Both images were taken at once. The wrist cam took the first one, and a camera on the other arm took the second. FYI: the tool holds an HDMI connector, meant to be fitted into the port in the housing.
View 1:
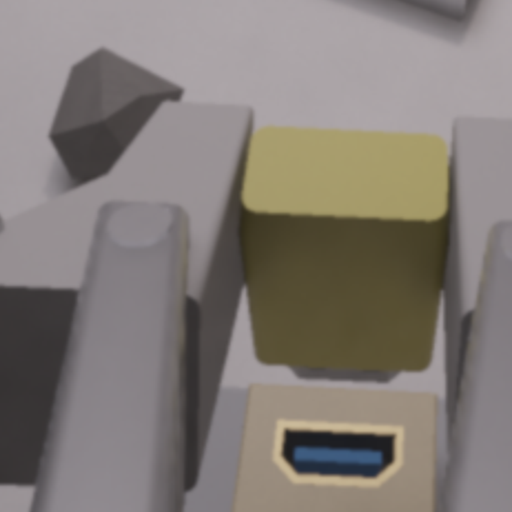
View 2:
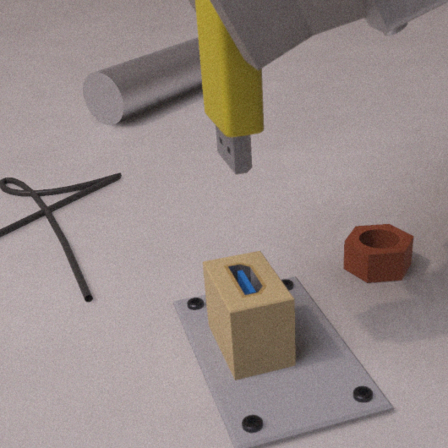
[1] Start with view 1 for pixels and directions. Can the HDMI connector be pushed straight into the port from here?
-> No. Shift the HDMI connector 1 mm left and 1 mm toward the camera. Then slide it straight in.
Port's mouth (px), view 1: x=338, y=453
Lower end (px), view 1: x=345, y=360
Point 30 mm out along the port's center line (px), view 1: x=338, y=365
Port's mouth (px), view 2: x=246, y=278
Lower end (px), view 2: x=235, y=162
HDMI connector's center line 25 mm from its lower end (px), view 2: x=228, y=45
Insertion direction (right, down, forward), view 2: [0.01, 0.83, 0.56]
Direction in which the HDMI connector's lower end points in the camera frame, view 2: [0.01, 0.83, 0.56]
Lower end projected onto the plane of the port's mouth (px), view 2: x=243, y=277
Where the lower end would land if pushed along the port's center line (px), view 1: x=344, y=448
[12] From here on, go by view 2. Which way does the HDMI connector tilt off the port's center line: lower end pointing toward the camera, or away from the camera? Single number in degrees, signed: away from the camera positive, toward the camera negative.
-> 0
